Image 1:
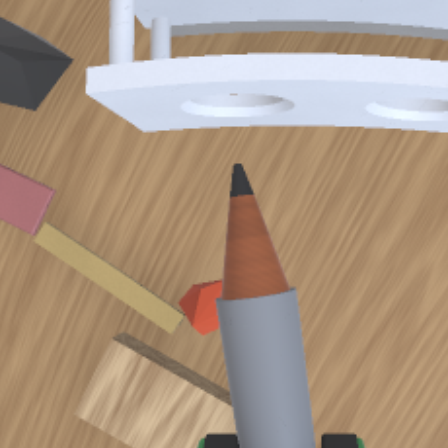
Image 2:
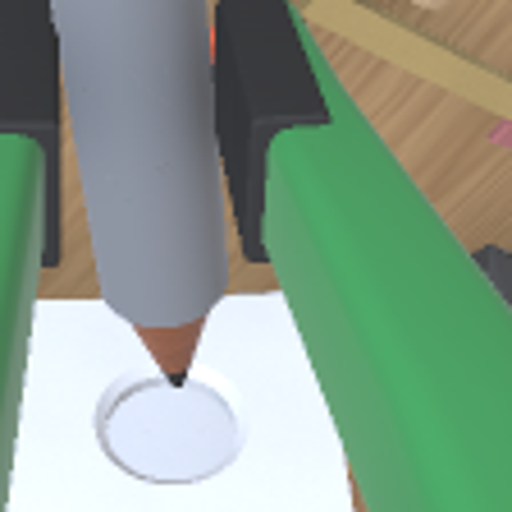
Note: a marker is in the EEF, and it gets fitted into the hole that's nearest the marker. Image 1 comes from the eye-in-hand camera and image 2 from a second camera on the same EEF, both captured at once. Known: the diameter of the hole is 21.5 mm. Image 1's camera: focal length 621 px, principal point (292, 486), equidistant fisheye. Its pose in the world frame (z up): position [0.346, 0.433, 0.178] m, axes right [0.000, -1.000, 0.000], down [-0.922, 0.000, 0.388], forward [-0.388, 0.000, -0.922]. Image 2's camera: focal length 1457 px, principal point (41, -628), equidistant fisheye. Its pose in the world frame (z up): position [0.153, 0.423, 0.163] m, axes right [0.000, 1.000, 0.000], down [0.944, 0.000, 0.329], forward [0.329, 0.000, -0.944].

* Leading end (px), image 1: (237, 164)
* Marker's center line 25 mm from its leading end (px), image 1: (252, 271)
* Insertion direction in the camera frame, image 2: [0.00, 0.94, 0.33]
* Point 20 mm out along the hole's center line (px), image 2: (179, 360)
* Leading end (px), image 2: (177, 383)
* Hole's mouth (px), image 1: (237, 106)
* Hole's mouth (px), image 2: (172, 421)
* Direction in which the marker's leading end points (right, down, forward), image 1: [-0.12, -0.91, -0.40]
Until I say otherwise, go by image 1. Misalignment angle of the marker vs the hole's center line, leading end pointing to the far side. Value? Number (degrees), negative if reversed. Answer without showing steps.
-1
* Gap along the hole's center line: 14 mm
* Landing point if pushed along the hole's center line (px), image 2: (172, 424)
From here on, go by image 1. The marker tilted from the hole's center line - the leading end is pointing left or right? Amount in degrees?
7 degrees left
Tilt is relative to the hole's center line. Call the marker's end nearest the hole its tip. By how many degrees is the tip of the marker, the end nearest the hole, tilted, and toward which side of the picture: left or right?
7° to the left
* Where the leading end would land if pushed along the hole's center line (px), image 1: (237, 105)
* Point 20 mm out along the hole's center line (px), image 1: (237, 190)
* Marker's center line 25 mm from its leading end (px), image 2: (166, 297)
